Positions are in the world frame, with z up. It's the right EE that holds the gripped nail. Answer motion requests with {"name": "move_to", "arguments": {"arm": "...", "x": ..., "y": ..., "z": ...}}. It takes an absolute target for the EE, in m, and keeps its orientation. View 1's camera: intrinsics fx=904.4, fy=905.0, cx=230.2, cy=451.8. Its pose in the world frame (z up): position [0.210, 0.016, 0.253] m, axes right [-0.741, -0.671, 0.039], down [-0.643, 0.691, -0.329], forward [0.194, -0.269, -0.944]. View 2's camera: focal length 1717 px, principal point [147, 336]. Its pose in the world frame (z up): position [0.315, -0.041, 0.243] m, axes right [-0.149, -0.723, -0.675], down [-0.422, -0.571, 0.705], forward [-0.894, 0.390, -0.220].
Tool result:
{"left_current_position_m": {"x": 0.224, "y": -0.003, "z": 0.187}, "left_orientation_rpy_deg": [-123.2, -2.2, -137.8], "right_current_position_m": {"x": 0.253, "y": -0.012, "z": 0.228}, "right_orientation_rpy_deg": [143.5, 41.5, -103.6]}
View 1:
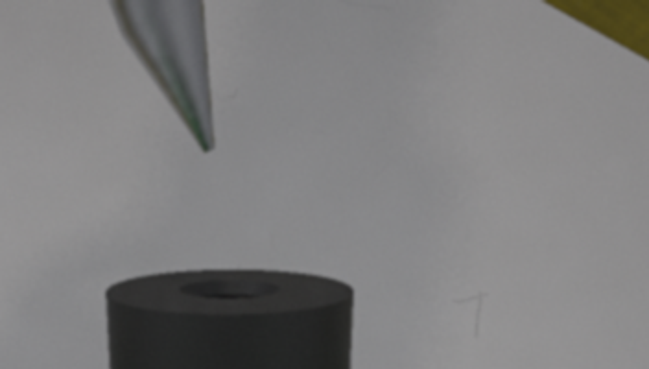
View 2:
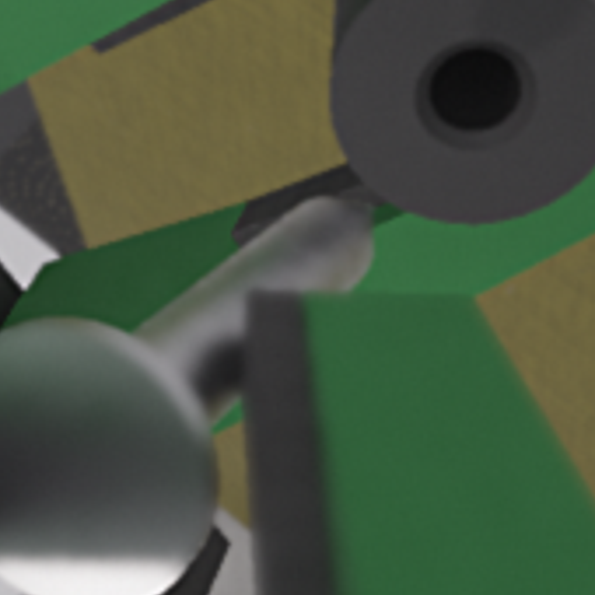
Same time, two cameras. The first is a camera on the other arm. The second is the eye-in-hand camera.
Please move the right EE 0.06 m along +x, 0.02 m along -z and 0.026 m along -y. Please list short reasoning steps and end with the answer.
Now at {"x": 0.253, "y": -0.012, "z": 0.228}
Move by {"x": 0.060, "y": -0.026, "z": -0.020}
x: 0.253 + 0.060 = 0.313
y: -0.012 - 0.026 = -0.038
z: 0.228 - 0.020 = 0.208
So: {"name": "move_to", "arguments": {"arm": "right", "x": 0.313, "y": -0.038, "z": 0.208}}
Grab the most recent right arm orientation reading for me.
[143.5, 41.5, -103.6]
